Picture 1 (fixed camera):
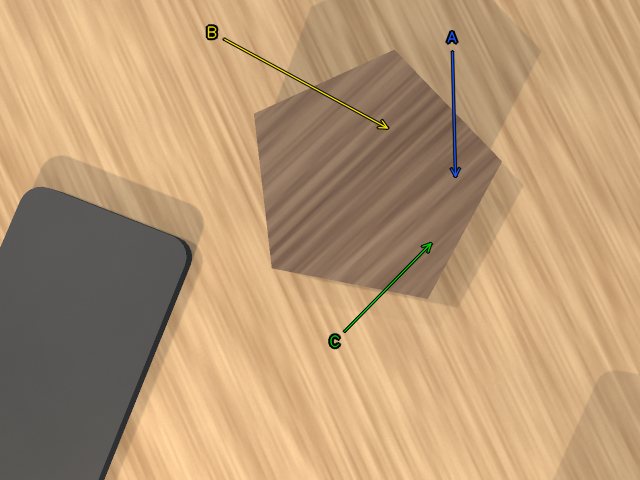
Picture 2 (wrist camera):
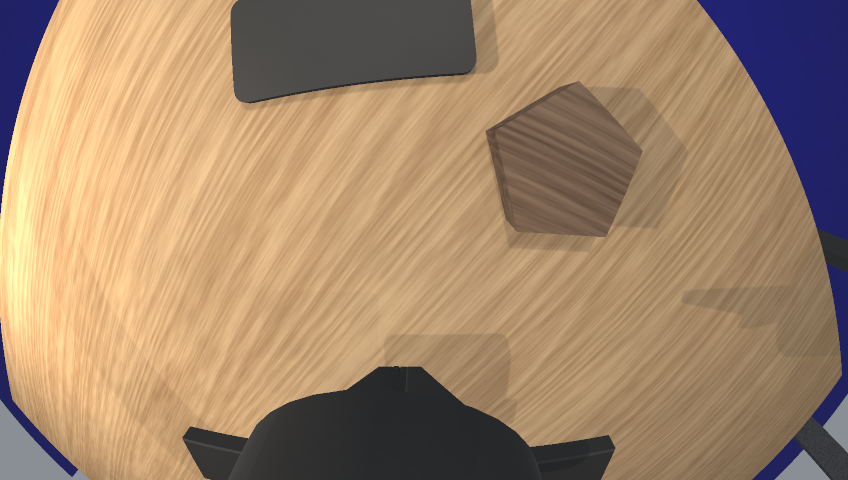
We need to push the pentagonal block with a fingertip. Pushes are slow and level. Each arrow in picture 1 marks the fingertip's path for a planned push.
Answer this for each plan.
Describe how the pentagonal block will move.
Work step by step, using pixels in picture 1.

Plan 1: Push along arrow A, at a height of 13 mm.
Center of mass: (366, 184)
Path: (452, 51) to (455, 176)
Looking along the push, its line passes 32 mm left of the center of mass.
Pushing on the left turns it clockwise.
Answer: It slides, and turns clockwise by about 30° (seen from above).
